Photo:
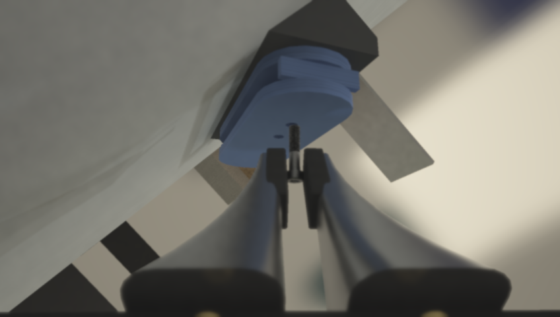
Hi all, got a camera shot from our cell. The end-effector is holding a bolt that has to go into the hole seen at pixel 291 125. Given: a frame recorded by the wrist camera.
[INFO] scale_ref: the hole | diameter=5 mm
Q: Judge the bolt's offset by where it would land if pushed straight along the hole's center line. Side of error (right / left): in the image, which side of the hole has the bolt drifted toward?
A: Right
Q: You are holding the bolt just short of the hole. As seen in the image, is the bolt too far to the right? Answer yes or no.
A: Yes
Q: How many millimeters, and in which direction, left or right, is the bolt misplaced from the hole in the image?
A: 1 mm, right
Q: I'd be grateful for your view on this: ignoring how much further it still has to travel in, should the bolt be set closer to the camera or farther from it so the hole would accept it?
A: farther
